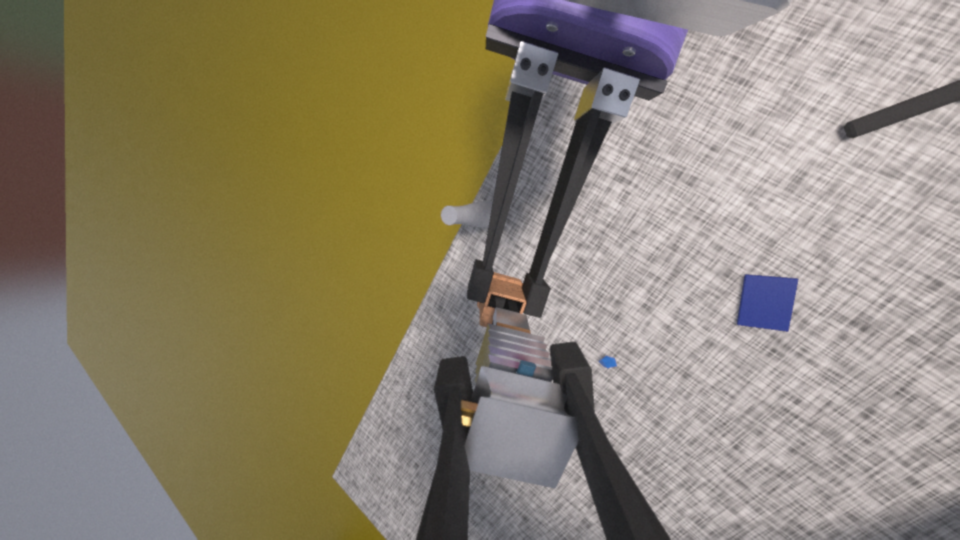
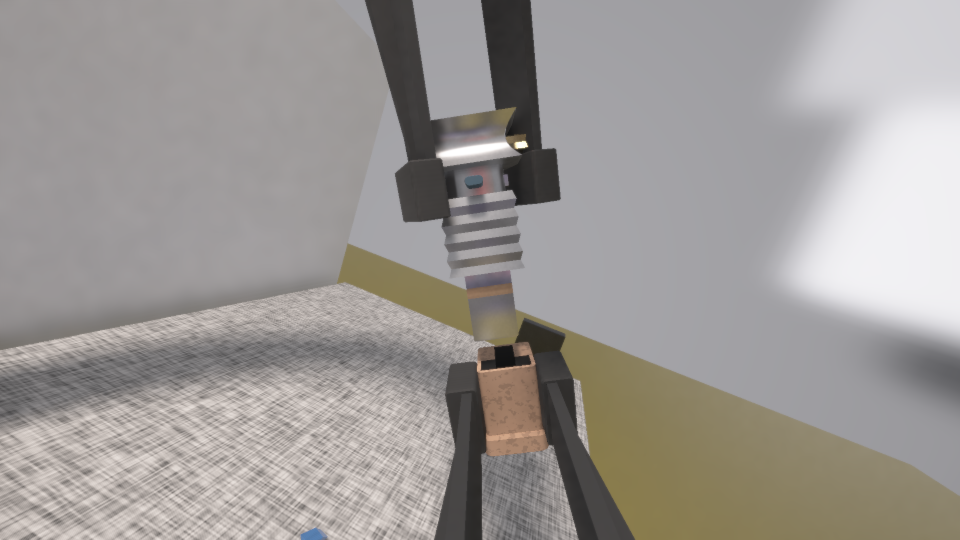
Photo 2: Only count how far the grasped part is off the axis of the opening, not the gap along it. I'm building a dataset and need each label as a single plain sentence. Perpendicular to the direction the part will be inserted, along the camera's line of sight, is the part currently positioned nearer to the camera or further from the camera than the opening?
It is positioned further from the camera.

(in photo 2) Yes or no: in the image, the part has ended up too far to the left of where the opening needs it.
Yes

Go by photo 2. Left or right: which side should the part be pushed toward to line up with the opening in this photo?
right

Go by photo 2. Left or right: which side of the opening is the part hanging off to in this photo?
left

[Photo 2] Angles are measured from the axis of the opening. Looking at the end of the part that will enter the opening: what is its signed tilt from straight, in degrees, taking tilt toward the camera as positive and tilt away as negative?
3.9°
